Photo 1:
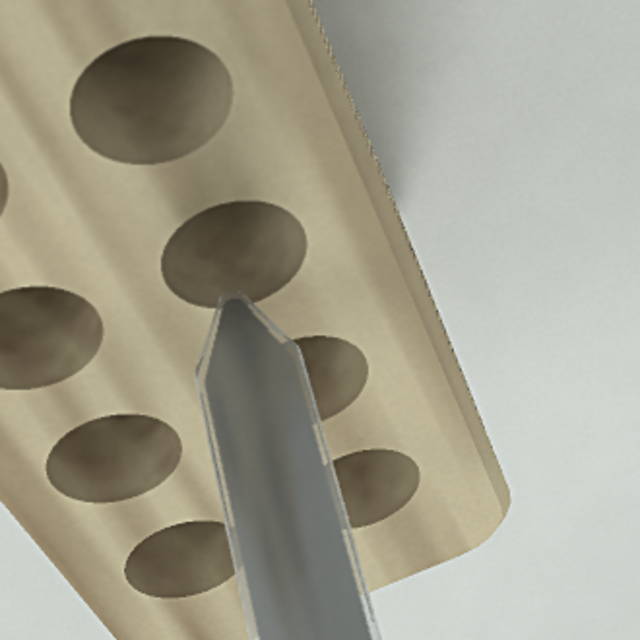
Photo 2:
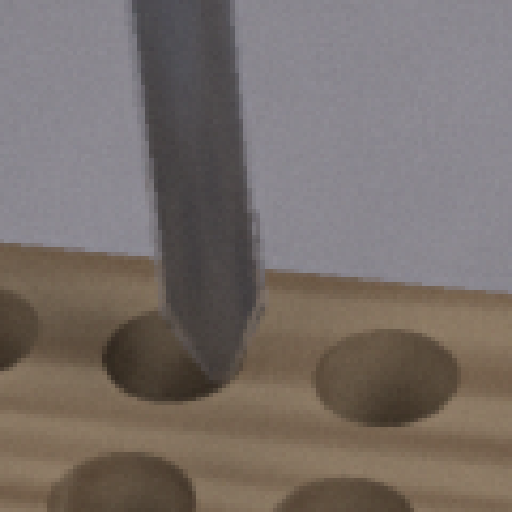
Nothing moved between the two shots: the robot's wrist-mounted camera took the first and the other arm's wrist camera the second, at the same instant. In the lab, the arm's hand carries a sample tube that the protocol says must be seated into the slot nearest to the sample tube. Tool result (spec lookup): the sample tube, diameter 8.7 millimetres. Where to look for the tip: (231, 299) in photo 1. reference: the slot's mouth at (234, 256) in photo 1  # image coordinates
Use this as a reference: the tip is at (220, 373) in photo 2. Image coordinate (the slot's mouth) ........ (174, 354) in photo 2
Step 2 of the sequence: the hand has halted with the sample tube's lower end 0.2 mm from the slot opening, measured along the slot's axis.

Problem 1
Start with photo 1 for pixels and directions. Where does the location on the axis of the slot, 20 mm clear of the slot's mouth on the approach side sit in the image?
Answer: (287, 447)
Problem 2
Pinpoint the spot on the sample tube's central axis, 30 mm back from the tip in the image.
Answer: (307, 608)
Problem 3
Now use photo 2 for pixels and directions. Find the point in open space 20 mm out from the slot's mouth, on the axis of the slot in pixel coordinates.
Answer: (155, 165)
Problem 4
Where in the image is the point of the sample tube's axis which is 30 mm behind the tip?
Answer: (190, 84)
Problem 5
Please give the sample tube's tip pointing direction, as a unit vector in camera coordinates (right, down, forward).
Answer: [0.08, 0.68, 0.73]
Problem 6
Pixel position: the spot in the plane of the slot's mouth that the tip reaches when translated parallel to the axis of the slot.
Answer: (220, 375)
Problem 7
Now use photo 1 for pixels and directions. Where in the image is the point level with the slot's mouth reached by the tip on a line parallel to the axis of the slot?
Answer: (231, 297)
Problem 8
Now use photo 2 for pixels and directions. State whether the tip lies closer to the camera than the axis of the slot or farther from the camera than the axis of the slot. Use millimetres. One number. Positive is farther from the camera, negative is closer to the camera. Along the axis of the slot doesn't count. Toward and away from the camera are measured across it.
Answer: -3.1
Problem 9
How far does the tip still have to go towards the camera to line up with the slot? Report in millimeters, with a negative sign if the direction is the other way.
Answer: -3.1
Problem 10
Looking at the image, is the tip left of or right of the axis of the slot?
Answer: right
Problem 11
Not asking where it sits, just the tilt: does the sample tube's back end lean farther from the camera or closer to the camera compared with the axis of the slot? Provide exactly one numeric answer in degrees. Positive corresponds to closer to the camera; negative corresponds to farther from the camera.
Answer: 1
